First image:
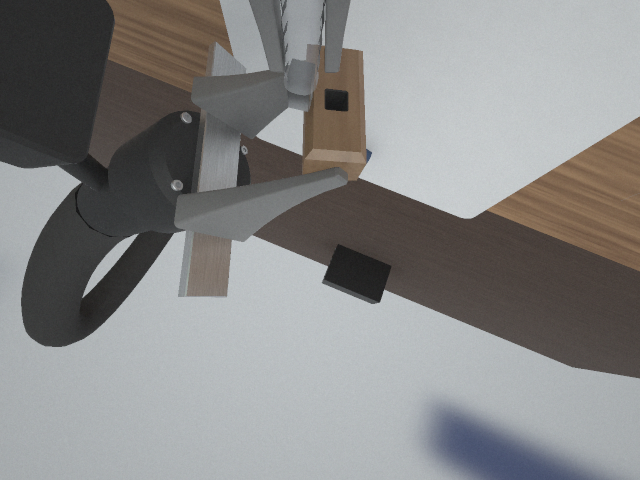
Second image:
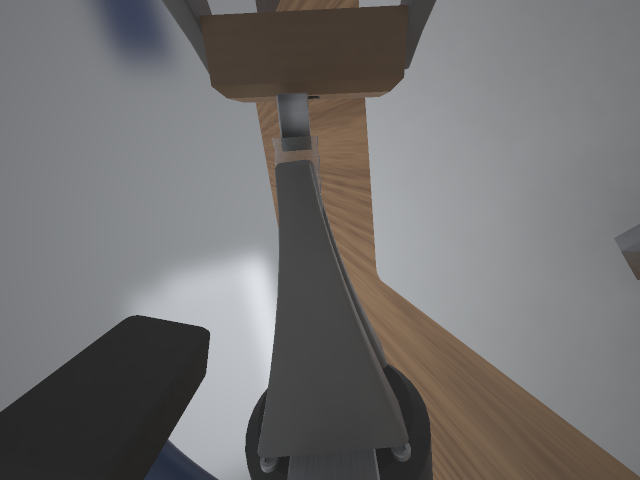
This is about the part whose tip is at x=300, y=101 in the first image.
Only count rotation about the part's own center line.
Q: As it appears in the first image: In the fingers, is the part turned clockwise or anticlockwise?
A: Clockwise
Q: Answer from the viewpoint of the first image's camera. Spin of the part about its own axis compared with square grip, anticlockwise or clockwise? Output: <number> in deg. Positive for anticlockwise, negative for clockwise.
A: -10
